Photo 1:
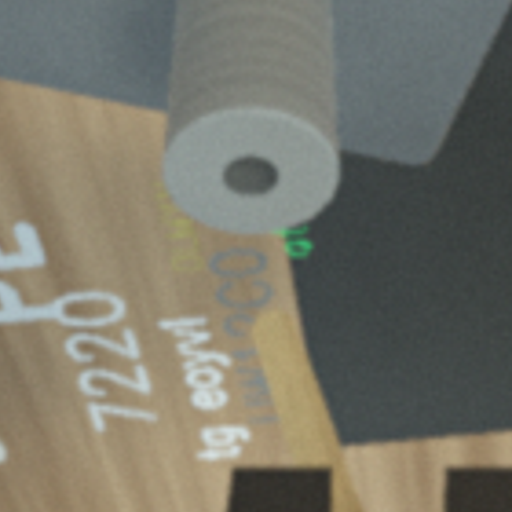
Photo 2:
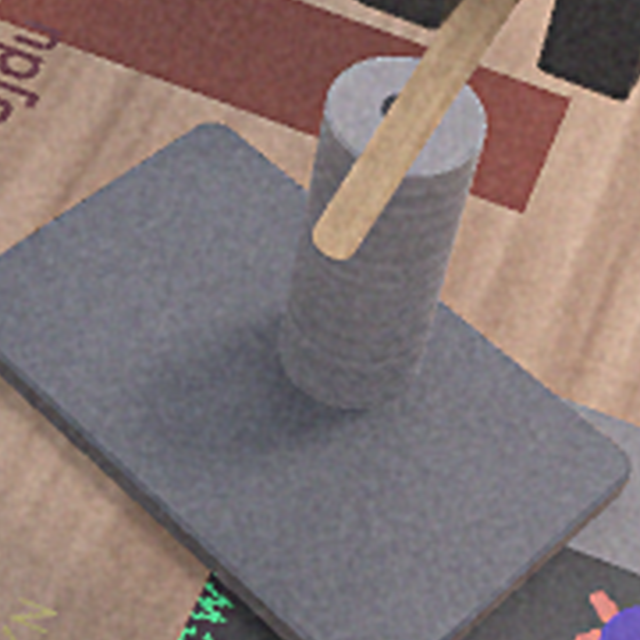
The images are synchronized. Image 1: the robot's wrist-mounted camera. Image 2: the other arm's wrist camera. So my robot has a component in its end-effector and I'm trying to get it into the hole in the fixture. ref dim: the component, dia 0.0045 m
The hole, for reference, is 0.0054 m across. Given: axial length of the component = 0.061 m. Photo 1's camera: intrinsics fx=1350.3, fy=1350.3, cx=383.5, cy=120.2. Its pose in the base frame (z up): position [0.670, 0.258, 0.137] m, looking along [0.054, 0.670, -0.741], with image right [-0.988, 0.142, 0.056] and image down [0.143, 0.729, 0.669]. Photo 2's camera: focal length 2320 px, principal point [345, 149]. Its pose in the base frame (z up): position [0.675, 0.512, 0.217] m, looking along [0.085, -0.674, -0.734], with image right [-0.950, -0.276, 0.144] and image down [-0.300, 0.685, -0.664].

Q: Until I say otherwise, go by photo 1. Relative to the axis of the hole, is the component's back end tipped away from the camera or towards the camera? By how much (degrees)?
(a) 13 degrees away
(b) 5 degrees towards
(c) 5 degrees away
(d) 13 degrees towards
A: d
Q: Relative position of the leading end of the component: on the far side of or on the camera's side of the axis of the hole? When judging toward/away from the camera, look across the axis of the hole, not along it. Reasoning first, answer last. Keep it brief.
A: Photo 1: leading end at [272, 327], hole at [250, 176]
Photo 2: leading end at [333, 241], hole at [406, 112]
Let g be the gap along the axis, d the offset away from photo 1's camera, and s the offset to the right in photo 1
s ≈ 2.4 mm
In photo 1 it looks 15.8 mm out along the axis: 0.7 g + 0.71 d - 0.01 s = 15.8
In photo 2 it looks -13.8 mm out along the axis: 0.7 g - 0.69 d - 0.22 s = -13.8
Solving: g = 1.5 mm, d = 20.8 mm
=> Far side
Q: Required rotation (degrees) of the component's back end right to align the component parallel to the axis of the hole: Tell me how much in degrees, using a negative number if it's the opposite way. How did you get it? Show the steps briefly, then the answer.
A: Leading end at [272, 327]
20 mm back along its center line: [317, 457]
If it were straight, that would be at [271, 493]
The difference has a component of 45.0 px right
At about 10.74 px/mm, that's 45.0 / 10.74 = 4.2 mm
Its back end leans asin(4.2 / 20) = 12° that way, so its leading end points left
=> -12
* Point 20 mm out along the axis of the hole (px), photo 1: [246, 342]
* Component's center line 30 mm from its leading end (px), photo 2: [475, 21]
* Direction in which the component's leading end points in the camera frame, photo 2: [-0.42, 0.68, 0.60]
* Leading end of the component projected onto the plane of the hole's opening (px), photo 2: [331, 250]
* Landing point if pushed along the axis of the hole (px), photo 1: [272, 317]
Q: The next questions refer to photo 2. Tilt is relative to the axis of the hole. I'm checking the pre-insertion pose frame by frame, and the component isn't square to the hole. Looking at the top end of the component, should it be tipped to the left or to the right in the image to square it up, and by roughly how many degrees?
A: To the left, about 16°
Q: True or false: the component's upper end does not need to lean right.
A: true
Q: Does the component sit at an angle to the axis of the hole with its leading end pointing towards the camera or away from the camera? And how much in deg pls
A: Towards, 9 degrees
